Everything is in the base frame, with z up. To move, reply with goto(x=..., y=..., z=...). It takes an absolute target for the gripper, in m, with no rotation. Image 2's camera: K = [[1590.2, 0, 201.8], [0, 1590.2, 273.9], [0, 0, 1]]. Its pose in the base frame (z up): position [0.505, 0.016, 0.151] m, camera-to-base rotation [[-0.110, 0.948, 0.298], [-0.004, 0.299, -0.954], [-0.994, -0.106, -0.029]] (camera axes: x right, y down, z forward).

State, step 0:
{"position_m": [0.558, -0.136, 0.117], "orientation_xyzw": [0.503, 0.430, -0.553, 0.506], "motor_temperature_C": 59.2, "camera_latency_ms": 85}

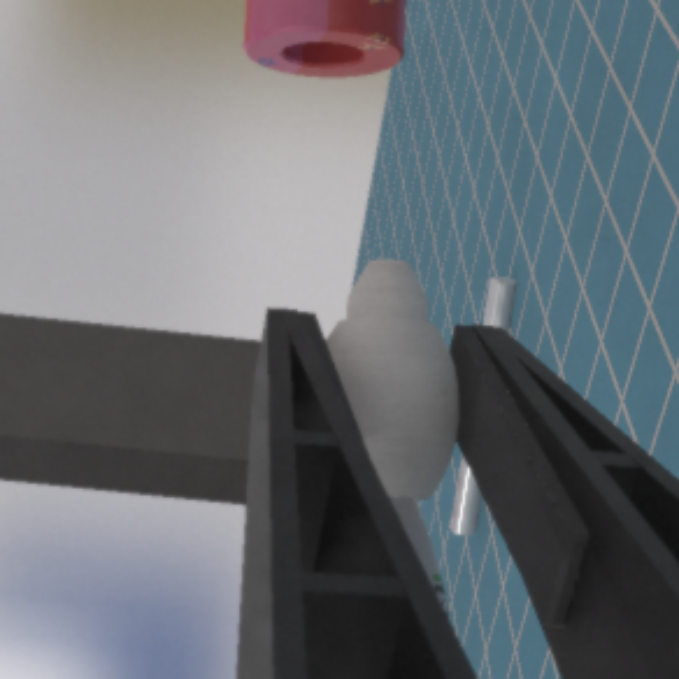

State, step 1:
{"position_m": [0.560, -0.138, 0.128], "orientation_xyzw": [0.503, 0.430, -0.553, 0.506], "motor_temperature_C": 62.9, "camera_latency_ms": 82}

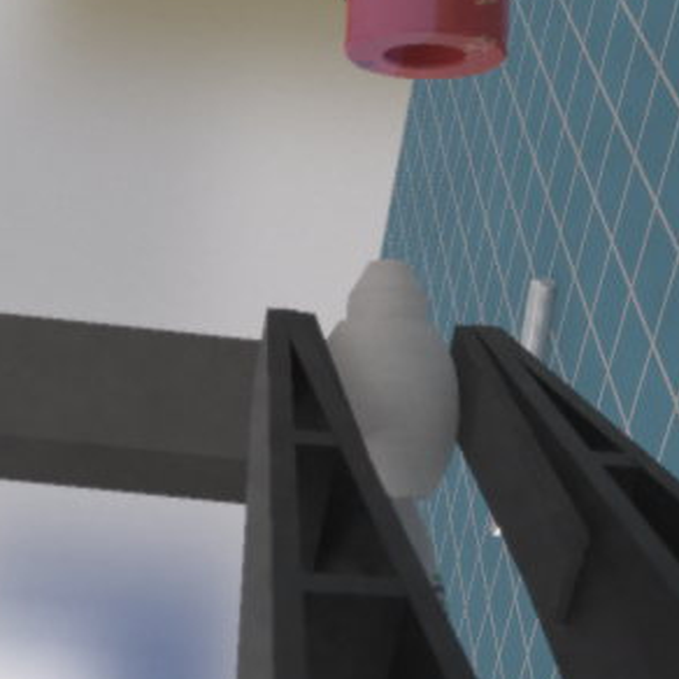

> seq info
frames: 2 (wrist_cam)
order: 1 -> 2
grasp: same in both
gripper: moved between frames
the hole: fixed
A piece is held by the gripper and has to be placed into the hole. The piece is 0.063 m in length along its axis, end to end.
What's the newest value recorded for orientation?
[0.503, 0.430, -0.553, 0.506]

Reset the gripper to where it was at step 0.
goto(x=0.558, y=-0.136, z=0.117)

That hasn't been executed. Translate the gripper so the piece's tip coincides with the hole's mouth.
goto(x=0.540, y=-0.148, z=0.126)

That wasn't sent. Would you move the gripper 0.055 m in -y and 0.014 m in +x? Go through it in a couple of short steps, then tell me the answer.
Now at [0.560, -0.138, 0.128]
Move by [0.014, -0.055, 0.000]
x: 0.560 + 0.014 = 0.574
y: -0.138 - 0.055 = -0.193
z: 0.128 + 0.000 = 0.128
So: goto(x=0.574, y=-0.193, z=0.128)
